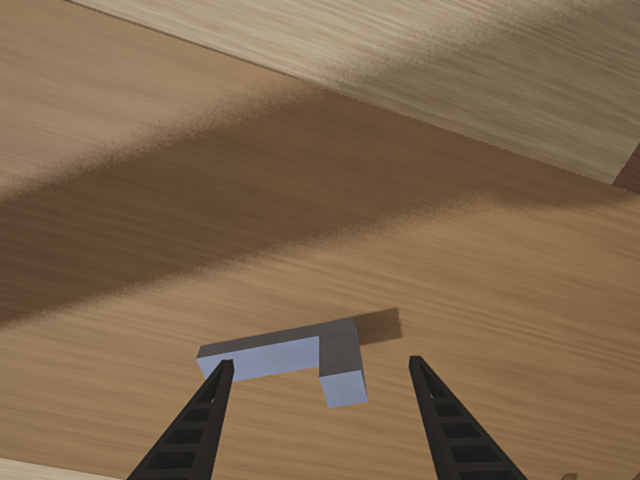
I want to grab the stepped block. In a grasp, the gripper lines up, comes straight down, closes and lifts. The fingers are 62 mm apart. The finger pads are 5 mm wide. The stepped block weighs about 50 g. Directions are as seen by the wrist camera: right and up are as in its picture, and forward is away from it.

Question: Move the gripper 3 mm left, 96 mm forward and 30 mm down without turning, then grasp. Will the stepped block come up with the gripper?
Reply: Yes.

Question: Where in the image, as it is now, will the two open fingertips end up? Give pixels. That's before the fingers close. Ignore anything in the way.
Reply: (263, 365) and (367, 363)

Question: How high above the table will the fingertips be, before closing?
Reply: 36 mm
